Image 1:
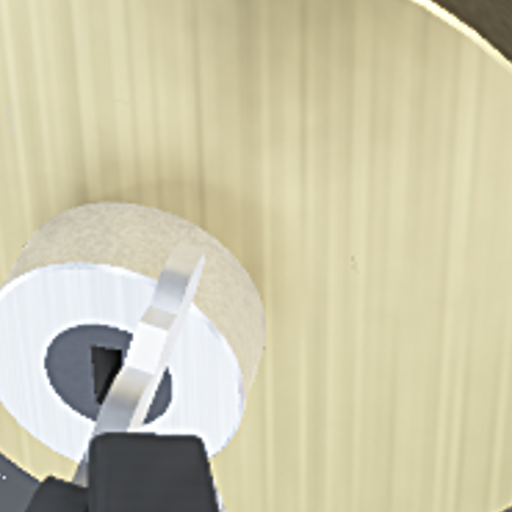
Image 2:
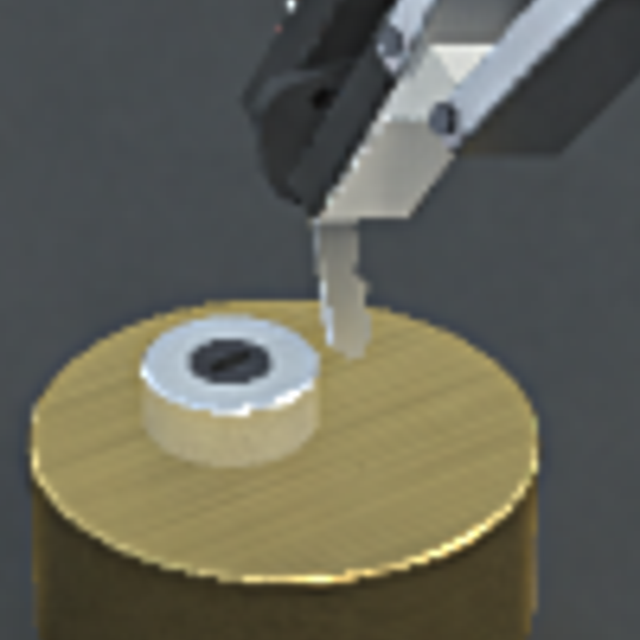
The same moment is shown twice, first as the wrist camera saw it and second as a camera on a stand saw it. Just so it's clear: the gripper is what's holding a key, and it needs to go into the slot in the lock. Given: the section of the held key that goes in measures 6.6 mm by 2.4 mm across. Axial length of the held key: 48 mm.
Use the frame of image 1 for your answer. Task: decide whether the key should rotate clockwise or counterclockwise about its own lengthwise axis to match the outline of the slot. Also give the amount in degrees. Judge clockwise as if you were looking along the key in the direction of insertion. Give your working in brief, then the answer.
Across its tip, its midline runs from [178, 249] to [205, 258]
Matched to the slot, that would run from [178, 251] to [205, 256]
So it's rolled about 12° clockwise
Answer: counterclockwise, 12°
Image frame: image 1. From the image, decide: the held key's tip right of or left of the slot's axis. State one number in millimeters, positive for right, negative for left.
2.5
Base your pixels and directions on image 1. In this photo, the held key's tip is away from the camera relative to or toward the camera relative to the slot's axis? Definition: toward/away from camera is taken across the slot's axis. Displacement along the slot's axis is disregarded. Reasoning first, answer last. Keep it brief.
Image 1: tip at [191, 253], slot at [108, 376]
Image 2: tip at [353, 354], slot at [230, 361]
Let g be the gap along the axis, d the offset away from image 1's camera, and s the offset to the right in image 1
s ≈ 2.5 mm
In image 1 it looks -12.3 mm out along the axis: 0.72 g + 0.69 d - 0.01 s = -12.3
In image 2 it looks 18.2 mm across the axis (right is positive): -0.98 d + 0.22 s = 18.2
Solving: g = 0.2 mm, d = -18.0 mm
Answer: toward
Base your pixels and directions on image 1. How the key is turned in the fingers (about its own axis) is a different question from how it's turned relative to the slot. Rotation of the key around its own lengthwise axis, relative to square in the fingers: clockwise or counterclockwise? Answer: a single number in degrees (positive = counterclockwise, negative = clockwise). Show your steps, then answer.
Across its tip, its midline runs from [178, 249] to [205, 258]
Square in the fingers, that would run from [178, 249] to [205, 257]
So it's rolled about 2° clockwise
Answer: -2
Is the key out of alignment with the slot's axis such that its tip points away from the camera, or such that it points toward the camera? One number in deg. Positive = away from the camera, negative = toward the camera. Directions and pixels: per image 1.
-7
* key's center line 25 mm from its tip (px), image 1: [90, 487]
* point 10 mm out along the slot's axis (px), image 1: [74, 453]
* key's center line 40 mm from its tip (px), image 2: [322, 121]
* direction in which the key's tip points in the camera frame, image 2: [0.10, 0.78, 0.61]
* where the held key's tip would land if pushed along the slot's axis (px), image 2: [353, 355]
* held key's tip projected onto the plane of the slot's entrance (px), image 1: [192, 251]
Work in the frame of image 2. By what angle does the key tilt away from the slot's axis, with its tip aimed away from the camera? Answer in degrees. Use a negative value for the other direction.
1
